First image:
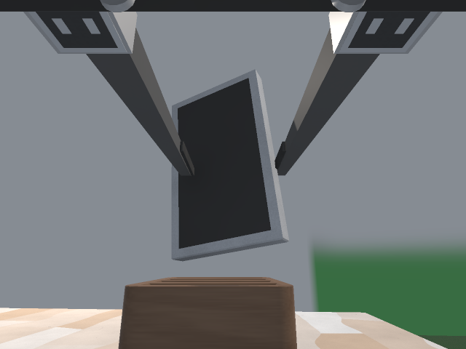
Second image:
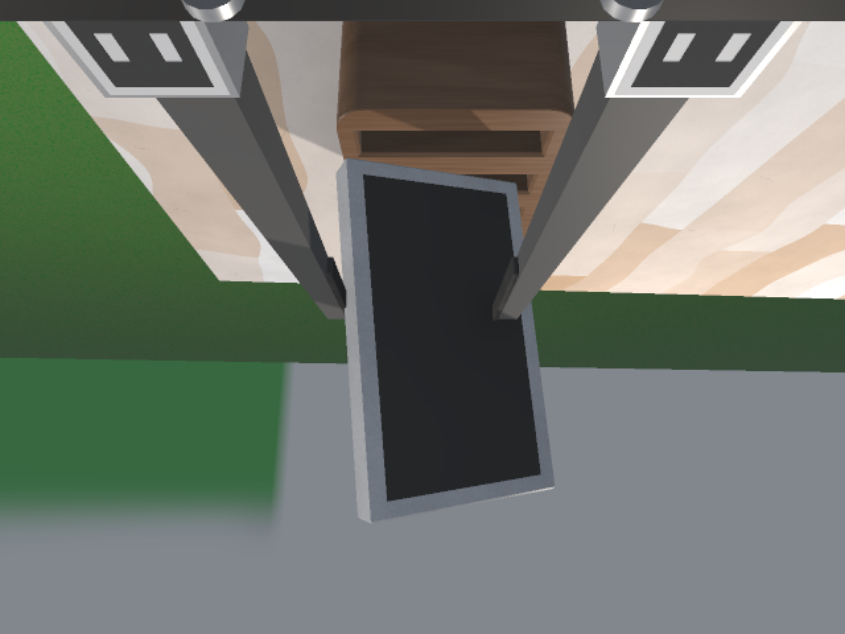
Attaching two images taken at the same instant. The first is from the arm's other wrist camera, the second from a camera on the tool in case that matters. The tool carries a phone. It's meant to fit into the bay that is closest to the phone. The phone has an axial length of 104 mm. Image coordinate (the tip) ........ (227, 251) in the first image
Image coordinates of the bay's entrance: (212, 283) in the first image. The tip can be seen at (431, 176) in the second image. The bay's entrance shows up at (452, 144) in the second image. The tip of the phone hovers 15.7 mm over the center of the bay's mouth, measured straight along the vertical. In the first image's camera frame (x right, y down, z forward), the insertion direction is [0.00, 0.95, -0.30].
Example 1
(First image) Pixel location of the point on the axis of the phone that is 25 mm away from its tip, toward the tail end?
(223, 204)
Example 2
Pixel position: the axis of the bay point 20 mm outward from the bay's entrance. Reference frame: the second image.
(453, 195)
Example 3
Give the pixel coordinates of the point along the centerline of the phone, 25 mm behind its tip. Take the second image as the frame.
(438, 248)
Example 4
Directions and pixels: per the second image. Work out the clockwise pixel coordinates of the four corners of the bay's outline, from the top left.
(356, 132), (550, 132), (542, 155), (361, 155)
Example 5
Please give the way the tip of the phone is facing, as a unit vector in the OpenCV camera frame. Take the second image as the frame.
[-0.09, -0.98, 0.17]
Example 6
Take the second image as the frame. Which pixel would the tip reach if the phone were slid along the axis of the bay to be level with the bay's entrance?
(430, 136)
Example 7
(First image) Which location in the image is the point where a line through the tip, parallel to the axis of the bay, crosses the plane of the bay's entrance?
(227, 284)
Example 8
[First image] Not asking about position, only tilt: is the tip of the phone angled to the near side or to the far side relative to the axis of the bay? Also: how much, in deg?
8° to the near side
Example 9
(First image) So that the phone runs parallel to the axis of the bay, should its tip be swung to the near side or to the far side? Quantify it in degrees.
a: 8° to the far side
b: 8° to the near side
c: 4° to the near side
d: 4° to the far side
a
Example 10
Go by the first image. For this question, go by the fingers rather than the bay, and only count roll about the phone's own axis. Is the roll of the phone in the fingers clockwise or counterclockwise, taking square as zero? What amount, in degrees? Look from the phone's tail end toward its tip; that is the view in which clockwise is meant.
27° clockwise
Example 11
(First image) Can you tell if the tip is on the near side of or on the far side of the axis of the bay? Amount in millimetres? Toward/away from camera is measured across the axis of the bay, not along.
5 mm to the near side
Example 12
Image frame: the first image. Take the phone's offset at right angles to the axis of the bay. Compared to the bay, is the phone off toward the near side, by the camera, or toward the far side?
Toward the near side, 5 mm.
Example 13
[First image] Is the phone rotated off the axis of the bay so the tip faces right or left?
Right
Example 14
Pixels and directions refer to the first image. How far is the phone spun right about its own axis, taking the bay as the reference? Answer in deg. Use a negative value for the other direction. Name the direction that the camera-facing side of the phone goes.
-27
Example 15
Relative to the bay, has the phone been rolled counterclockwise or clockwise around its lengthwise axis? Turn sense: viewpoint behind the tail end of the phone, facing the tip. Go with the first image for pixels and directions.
Clockwise
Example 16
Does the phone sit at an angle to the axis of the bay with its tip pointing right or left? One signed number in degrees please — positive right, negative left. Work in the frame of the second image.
-5
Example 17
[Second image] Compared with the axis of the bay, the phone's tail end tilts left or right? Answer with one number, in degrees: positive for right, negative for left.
5
